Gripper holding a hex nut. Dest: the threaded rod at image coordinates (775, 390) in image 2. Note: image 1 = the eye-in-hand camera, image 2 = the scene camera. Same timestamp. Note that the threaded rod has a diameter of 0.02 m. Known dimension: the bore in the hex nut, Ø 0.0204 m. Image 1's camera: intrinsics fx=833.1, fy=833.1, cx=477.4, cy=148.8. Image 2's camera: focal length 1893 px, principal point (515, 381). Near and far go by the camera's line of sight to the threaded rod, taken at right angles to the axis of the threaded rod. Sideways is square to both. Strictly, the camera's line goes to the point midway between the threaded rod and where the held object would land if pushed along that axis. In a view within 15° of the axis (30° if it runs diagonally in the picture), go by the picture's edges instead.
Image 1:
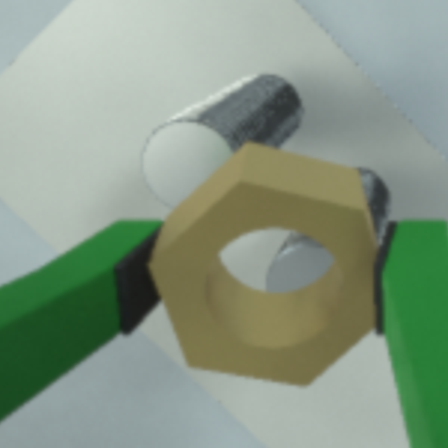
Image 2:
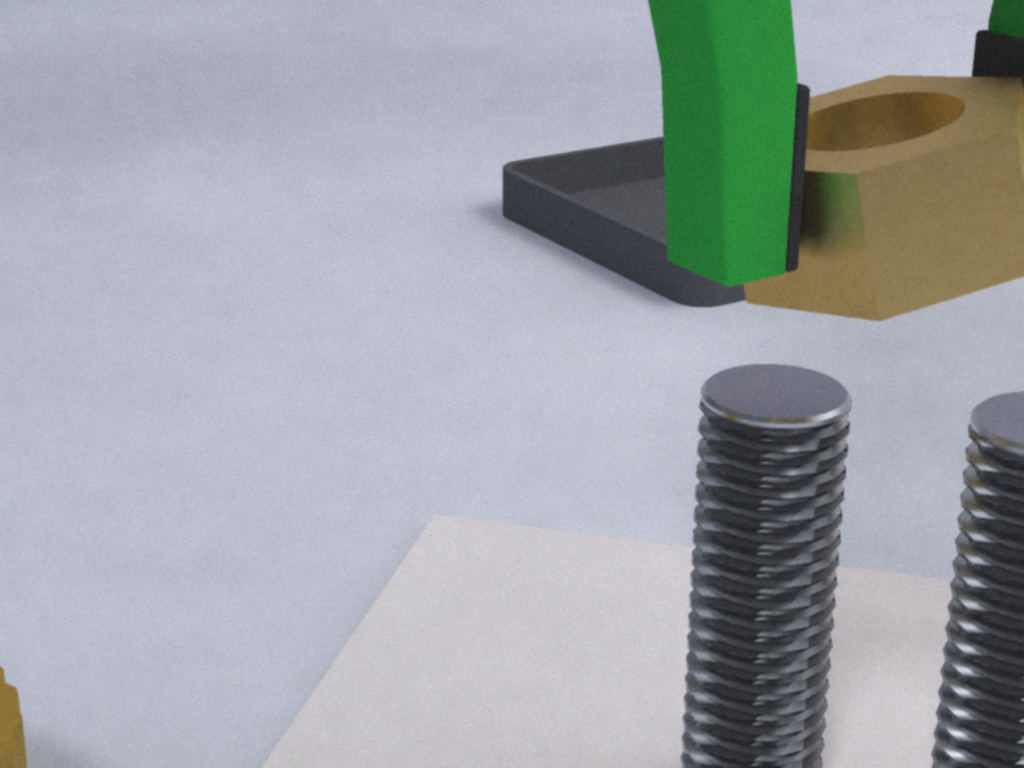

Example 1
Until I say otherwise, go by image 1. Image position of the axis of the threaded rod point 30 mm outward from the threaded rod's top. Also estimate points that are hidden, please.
(277, 359)

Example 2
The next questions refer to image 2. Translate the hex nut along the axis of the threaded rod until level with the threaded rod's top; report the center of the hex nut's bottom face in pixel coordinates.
(878, 439)

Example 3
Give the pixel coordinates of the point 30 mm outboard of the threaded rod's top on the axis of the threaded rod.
(790, 164)

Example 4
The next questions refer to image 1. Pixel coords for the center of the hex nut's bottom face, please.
(278, 239)

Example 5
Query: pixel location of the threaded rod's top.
(312, 288)

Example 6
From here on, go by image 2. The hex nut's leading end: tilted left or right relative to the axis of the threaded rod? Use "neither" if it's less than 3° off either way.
right

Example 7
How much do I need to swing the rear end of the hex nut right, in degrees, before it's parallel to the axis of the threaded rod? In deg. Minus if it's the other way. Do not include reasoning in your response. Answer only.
13

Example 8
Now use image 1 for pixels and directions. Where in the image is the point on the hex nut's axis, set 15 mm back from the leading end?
(275, 283)

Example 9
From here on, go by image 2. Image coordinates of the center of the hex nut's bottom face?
(894, 260)

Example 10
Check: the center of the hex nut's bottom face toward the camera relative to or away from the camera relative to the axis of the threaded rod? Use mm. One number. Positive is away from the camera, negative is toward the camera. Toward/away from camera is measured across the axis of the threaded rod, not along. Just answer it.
-13.2

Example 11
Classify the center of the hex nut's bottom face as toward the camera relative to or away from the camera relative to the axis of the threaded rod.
toward

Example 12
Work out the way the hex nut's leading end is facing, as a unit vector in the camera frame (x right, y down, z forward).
[0.21, 0.90, 0.37]

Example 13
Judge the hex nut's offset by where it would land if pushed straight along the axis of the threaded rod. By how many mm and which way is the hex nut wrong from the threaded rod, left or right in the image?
13.0 mm right

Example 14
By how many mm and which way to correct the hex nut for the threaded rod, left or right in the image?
13.0 mm left

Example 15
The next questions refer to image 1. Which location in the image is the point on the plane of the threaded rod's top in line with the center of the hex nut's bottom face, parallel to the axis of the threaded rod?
(305, 200)
